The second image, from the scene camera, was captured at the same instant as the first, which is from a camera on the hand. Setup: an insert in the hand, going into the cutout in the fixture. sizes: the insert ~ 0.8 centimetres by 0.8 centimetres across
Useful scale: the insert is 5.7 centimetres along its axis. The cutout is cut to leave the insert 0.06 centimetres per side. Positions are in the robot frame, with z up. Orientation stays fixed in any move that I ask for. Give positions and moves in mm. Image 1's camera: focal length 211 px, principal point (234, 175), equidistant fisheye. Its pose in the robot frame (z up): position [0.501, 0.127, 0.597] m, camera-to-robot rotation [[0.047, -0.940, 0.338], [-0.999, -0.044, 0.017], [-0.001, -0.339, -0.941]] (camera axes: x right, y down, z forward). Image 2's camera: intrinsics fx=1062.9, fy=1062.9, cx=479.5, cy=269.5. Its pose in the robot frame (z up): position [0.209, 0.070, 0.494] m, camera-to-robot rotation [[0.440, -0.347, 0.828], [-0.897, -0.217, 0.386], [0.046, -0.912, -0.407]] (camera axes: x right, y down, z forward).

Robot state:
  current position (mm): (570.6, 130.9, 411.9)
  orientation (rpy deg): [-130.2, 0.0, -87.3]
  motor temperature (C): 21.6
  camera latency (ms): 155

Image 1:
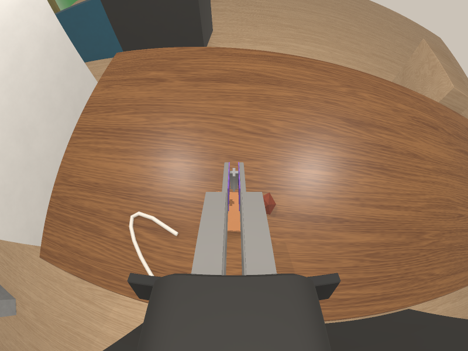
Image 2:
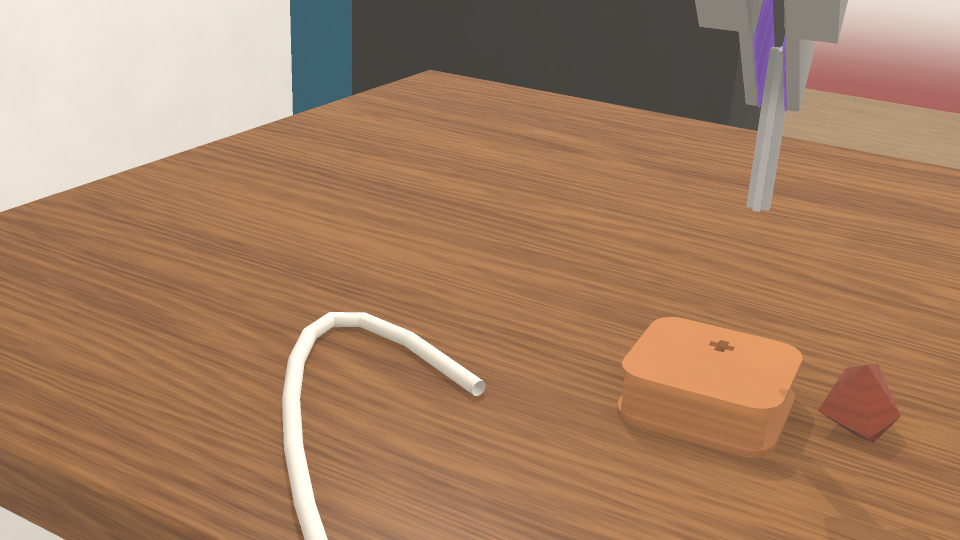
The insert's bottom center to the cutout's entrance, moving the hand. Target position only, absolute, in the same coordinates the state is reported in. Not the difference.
(565.4, 135.0, 358.4)

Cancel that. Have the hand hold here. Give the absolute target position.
(570.6, 130.9, 411.9)
